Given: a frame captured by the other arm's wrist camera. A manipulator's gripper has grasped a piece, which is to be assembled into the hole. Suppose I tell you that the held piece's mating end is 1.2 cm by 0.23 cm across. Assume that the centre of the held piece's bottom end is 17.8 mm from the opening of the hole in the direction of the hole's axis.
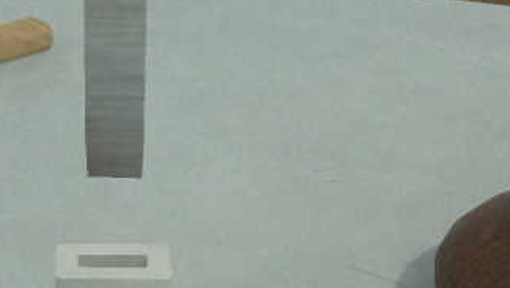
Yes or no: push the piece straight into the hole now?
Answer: No. Twist the piece 6 deg counterclockwise, as seen from its tail end. Move the piece 5 mm closer to the camera. Then slide it straight in.
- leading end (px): [114, 176]
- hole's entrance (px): [112, 261]
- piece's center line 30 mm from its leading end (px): [115, 37]
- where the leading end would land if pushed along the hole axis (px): [113, 250]
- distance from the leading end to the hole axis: 5 mm
